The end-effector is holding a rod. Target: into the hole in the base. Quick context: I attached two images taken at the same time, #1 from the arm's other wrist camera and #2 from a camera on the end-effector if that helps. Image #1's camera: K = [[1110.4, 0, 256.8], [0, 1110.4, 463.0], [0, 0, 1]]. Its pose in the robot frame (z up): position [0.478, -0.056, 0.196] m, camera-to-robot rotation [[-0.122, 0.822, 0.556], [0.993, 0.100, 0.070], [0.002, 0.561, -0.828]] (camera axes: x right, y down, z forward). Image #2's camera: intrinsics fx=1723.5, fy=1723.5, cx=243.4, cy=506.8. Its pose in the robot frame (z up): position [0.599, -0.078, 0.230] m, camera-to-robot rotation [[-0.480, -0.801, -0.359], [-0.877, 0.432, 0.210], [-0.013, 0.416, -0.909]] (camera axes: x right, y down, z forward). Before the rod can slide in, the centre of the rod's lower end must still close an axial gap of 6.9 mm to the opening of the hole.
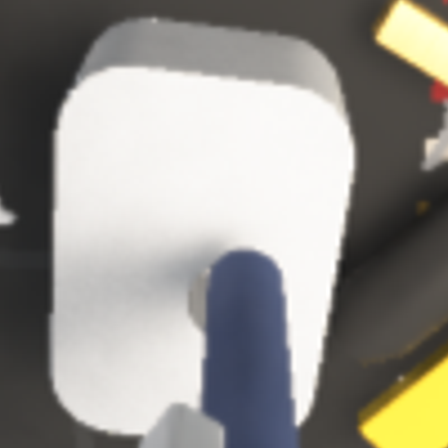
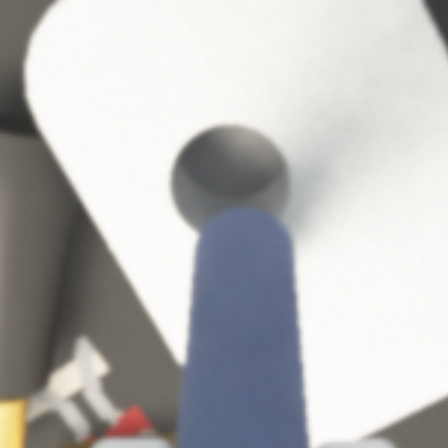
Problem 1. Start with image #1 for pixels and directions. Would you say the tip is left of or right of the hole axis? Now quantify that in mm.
right, 2.3 mm
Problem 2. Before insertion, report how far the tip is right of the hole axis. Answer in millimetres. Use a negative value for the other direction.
2.3
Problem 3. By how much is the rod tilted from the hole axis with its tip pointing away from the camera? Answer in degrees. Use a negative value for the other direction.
2
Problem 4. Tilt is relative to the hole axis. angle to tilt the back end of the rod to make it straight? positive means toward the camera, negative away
-2°
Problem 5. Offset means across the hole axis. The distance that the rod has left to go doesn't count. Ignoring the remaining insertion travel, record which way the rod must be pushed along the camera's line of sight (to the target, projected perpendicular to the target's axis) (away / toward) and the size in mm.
Away, 6.6 mm
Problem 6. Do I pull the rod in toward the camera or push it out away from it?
Push it out away from the camera, 6.6 mm.
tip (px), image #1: (246, 285)
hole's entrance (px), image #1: (231, 303)
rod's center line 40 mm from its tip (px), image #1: (247, 411)
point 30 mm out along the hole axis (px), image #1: (227, 397)
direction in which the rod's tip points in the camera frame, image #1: [-0.01, -0.53, 0.85]
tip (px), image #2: (243, 257)
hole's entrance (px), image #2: (229, 184)
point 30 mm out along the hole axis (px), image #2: (223, 257)
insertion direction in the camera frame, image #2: [0.01, -0.42, 0.91]
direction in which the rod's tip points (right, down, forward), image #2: [0.00, -0.45, 0.89]
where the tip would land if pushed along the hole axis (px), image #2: (244, 241)
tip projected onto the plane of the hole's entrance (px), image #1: (246, 266)
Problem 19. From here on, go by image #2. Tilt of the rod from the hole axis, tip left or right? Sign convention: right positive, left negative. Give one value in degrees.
-1
